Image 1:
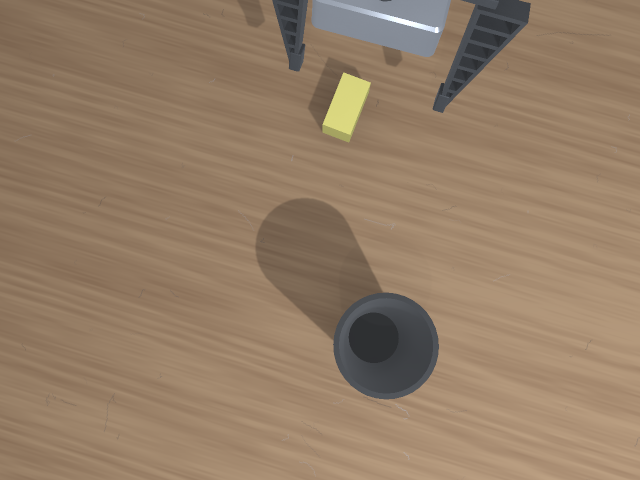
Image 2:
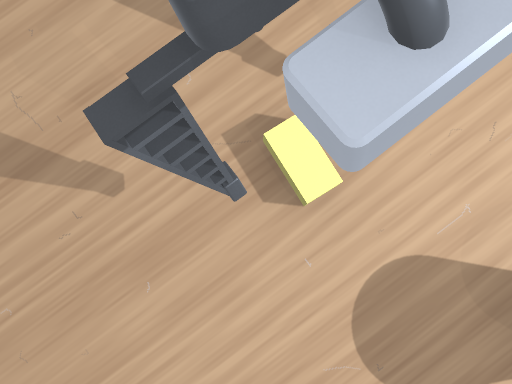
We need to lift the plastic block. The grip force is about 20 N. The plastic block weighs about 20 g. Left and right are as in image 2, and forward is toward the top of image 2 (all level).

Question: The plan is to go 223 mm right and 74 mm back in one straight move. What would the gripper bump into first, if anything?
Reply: The cup
